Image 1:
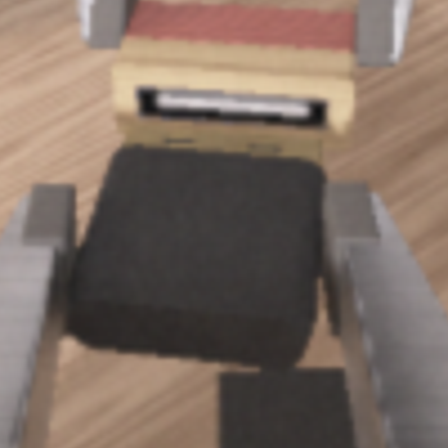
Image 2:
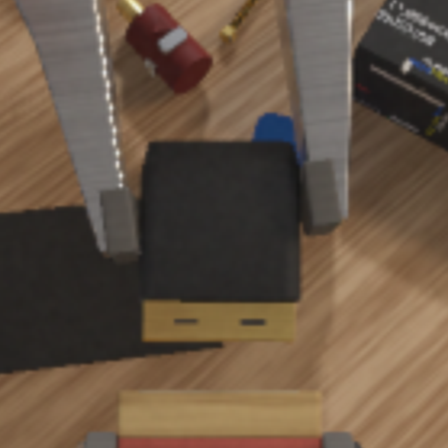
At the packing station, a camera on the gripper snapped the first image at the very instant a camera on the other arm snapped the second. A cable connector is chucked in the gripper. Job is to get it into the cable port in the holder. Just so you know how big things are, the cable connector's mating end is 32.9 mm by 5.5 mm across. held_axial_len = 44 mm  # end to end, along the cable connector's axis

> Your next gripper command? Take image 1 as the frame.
It's lined up and straight, so slide it straight in.
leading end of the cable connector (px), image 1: (224, 143)
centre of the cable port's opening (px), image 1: (231, 108)
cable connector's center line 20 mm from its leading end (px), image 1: (208, 221)
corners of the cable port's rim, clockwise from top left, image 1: (138, 87), (326, 100), (325, 128), (139, 115)
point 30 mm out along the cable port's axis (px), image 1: (210, 218)
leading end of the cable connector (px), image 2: (219, 341)
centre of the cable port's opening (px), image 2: (219, 391)
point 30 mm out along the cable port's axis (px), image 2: (219, 253)
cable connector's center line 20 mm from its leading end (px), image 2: (220, 250)
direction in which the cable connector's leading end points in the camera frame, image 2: [-0.01, 0.99, -0.15]
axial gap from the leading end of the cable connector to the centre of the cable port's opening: 10.8 mm
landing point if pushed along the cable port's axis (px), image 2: (219, 391)
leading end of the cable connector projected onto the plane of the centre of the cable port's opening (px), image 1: (231, 107)
